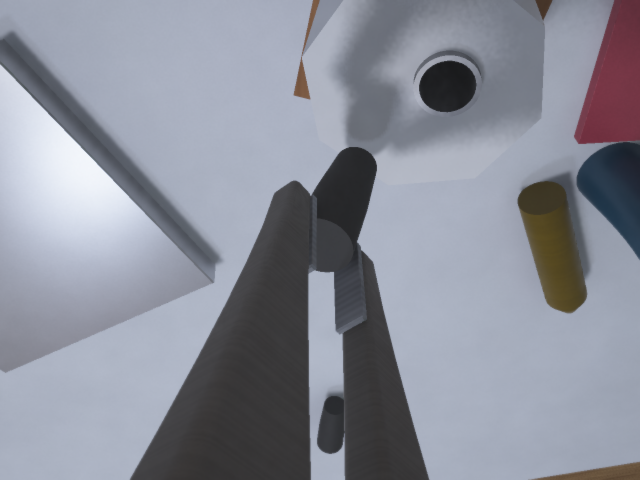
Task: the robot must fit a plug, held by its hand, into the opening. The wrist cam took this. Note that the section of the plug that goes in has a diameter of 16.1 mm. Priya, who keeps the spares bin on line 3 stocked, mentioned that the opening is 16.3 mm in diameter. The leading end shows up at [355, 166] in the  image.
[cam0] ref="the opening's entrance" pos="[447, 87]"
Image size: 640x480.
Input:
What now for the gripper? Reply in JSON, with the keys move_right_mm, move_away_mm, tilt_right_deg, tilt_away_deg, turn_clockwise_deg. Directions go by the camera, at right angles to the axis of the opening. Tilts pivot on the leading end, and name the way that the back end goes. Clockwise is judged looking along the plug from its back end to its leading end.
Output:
{"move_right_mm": 26.1, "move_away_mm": -22.6, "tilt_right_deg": 8, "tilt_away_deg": 4, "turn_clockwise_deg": 0}
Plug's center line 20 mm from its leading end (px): [340, 200]
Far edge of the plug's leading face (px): [355, 184]
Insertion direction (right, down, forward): [0.12, -0.65, 0.75]
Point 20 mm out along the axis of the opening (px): [450, 122]
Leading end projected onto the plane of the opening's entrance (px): [357, 151]
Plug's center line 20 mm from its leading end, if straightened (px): [350, 205]
